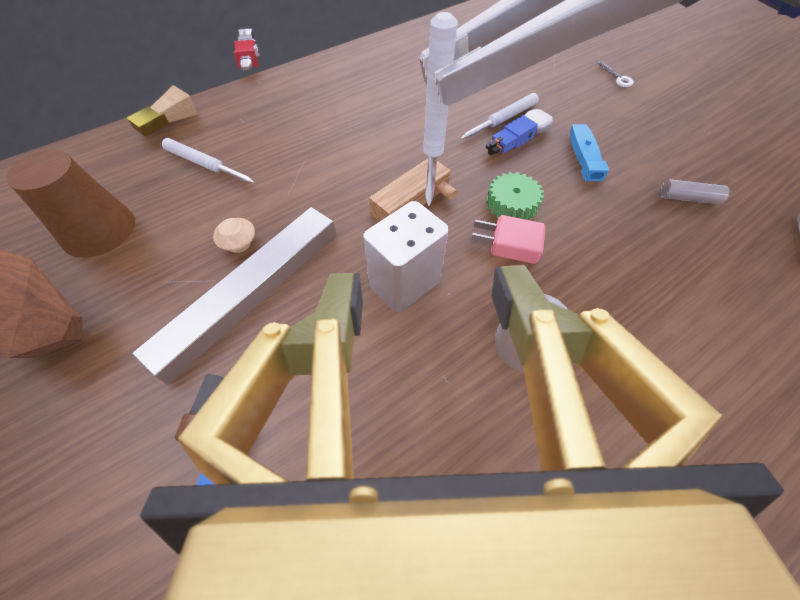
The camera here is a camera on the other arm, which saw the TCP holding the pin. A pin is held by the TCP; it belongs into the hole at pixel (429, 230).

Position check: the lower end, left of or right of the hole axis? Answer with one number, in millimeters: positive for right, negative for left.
-1.8
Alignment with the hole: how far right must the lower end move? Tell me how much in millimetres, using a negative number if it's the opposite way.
1.8
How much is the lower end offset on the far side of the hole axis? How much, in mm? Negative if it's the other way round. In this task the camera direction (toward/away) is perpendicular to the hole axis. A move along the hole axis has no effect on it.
13.0
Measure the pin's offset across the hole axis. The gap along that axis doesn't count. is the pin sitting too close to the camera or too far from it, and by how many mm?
too far from the camera, 13.0 mm
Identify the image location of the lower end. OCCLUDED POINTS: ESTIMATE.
[428, 205]
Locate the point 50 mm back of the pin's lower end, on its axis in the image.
[435, 126]
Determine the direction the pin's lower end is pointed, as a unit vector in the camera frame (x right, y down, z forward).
[0.00, 0.53, 0.85]
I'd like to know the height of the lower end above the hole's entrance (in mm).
6.4 mm
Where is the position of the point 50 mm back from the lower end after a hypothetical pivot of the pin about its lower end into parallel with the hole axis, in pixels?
[436, 127]
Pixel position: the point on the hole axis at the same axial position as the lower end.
[430, 222]
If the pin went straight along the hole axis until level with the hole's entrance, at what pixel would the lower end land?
[428, 213]
